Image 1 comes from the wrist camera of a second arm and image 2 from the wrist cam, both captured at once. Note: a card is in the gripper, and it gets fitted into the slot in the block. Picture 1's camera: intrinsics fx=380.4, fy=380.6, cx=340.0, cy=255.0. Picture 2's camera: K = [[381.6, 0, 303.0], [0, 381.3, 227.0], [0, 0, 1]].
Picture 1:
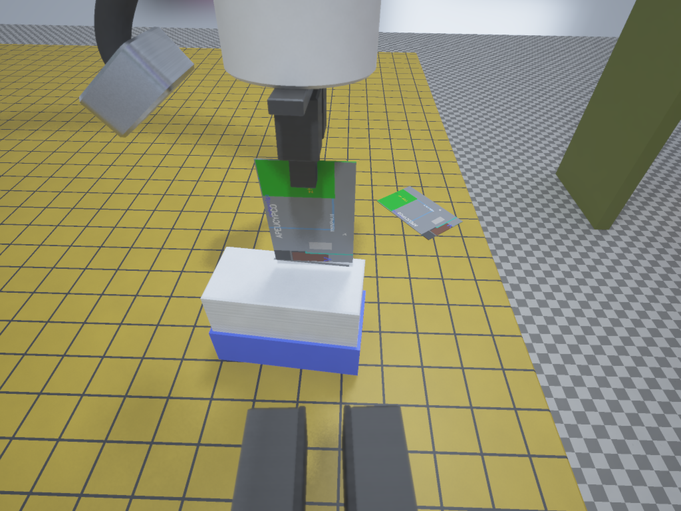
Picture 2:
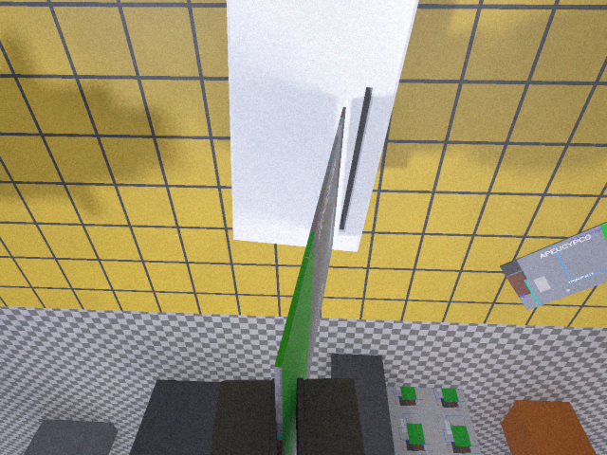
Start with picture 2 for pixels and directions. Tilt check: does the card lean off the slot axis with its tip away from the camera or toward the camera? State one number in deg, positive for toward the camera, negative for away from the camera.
-2
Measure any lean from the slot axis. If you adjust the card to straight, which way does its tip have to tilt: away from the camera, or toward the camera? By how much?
Toward the camera, 2 degrees
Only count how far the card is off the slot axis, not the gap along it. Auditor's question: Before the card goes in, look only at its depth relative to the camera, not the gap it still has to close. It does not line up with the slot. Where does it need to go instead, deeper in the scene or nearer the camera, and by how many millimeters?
Nearer the camera, 2.1 mm
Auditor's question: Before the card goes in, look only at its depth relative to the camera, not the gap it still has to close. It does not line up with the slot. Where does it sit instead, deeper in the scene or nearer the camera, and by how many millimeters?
Deeper in the scene, 2.1 mm
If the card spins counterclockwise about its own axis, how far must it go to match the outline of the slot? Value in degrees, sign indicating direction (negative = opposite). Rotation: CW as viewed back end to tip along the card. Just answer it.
-4
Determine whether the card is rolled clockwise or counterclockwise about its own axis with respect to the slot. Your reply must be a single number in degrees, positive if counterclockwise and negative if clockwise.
4
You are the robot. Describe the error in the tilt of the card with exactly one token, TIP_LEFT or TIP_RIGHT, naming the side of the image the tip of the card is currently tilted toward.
TIP_RIGHT
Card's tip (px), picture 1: (314, 260)
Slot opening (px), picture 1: (311, 261)
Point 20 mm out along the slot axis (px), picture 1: (310, 241)
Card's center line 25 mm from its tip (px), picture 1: (312, 237)
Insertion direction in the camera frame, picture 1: [-0.01, 0.72, 0.69]
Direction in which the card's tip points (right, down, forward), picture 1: [0.00, 0.62, 0.78]
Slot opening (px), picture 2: (353, 168)
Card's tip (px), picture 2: (337, 185)
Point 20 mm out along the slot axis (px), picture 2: (357, 201)
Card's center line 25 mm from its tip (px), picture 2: (327, 231)
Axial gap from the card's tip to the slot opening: 0.66 cm
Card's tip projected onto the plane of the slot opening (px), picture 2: (336, 175)
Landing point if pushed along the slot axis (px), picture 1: (314, 267)
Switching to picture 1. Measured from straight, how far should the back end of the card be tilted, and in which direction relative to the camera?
7°, away from the camera
